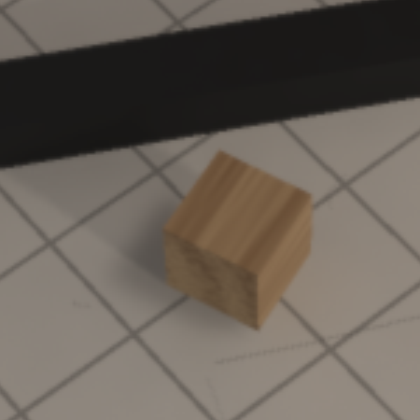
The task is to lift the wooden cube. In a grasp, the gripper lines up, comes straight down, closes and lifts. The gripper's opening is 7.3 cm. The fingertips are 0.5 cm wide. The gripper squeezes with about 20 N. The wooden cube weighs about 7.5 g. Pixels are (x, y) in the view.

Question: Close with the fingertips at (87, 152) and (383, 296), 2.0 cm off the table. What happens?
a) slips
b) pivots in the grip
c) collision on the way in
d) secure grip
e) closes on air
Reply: d
